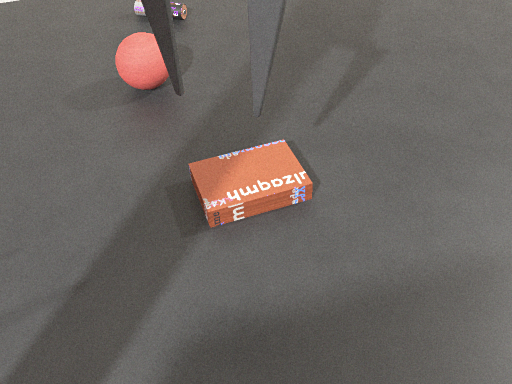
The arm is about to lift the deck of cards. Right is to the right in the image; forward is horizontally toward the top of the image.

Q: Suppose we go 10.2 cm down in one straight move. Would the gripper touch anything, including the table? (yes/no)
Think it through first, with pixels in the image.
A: Path of the gripper's tip: (217, 104) to (228, 204)
Height above the table: 10.3 cm to 0.0 cm
After 8.6 cm, a finger hits the deck of cards at (195, 176).
Answer: yes
